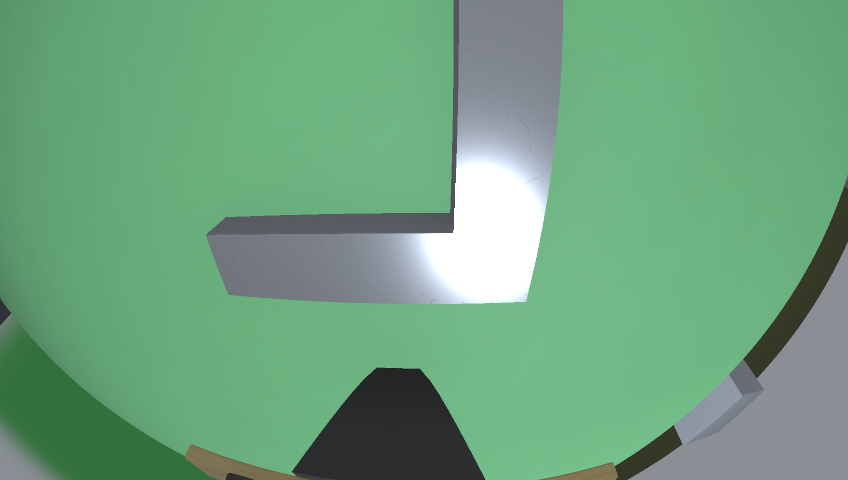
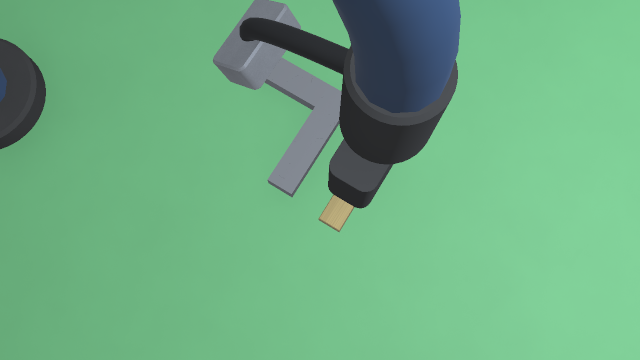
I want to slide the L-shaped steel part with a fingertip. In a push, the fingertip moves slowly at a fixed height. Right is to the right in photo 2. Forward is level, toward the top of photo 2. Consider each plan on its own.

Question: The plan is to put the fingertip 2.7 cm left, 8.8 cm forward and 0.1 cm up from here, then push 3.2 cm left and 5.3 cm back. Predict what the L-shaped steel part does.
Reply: It slides along with almost no turn.

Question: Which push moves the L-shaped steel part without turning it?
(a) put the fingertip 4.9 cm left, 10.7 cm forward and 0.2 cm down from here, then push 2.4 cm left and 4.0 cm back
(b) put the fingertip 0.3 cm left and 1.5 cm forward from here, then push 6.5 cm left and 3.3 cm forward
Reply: (b)

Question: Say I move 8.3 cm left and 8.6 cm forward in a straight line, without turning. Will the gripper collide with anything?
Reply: Yes

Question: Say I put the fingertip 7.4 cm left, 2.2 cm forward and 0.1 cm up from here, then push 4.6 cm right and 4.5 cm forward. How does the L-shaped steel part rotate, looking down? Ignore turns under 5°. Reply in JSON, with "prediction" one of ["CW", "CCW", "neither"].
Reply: {"prediction": "neither"}

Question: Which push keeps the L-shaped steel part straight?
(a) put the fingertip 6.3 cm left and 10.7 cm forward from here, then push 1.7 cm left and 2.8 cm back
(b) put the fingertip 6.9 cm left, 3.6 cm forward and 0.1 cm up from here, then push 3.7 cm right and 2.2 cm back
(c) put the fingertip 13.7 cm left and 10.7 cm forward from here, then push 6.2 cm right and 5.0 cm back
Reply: (c)
